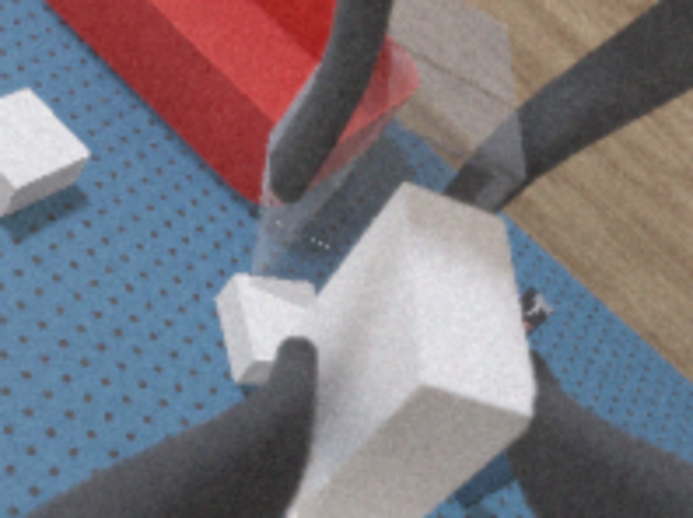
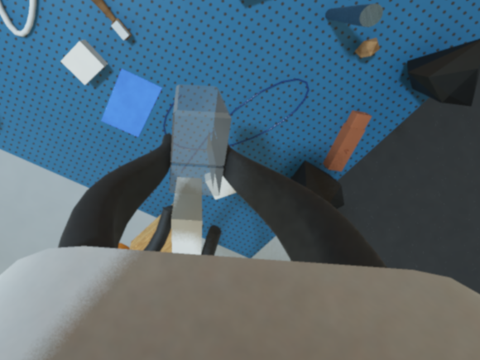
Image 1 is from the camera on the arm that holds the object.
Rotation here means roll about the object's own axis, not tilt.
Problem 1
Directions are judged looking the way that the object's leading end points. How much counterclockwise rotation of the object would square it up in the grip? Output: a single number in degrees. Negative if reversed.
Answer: +25
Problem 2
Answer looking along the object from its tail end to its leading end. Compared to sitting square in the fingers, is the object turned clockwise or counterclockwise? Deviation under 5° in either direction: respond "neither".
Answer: clockwise
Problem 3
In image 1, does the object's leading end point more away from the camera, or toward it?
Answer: away
